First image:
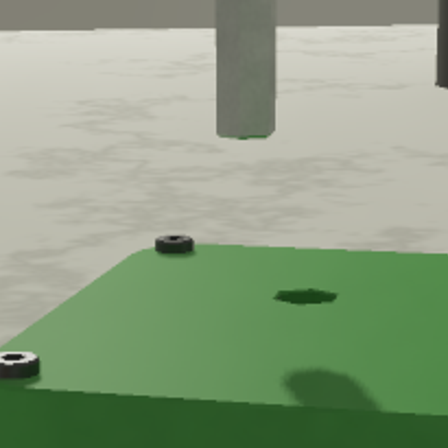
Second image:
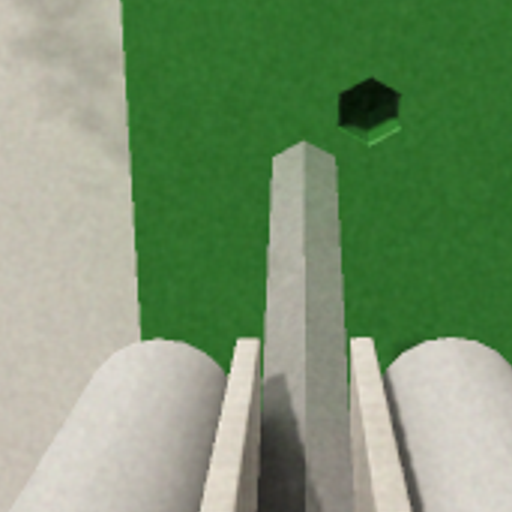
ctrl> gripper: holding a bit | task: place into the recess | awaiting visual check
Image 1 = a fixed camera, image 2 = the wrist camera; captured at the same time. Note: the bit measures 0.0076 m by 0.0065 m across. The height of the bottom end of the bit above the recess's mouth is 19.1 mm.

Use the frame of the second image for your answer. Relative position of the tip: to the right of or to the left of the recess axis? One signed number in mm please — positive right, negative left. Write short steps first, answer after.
Tip at (304, 171), recess at (370, 111)
Gap along the axis ≈ 19.1 mm
Pushed straight in, it lands at (303, 102)
Its miss has a component of 65.5 px left
Scale that way ≈ 8.47 px/mm
Offset = 65.5 / 8.47 = 7.7 mm
=> -7.7
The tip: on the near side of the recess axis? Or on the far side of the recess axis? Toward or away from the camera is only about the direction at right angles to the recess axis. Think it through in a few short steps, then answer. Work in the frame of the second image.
The second image: tip at (304, 171), recess at (370, 111)
The first image: tip at (246, 135), recess at (305, 296)
Let g be the gap along the axis, d the offset away from the second image's camera, and s the offset to the right in the second image
s ≈ -7.7 mm
In the second image it looks 5.3 mm out along the axis: 0.39 g + 0.92 d + 0.06 s = 5.3
In the first image it looks 19.2 mm out along the axis: 0.97 g - 0.23 d - 0.02 s = 19.2
Solving: g = 19.2 mm, d = -1.9 mm
=> near side
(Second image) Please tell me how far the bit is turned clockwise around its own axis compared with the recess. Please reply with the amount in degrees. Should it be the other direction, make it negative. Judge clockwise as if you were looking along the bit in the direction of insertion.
-1
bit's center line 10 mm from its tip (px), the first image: (246, 50)
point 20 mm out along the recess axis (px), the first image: (308, 131)
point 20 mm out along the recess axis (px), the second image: (378, 185)
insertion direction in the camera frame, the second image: [-0.02, -0.50, 0.86]
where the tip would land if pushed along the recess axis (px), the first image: (245, 291)
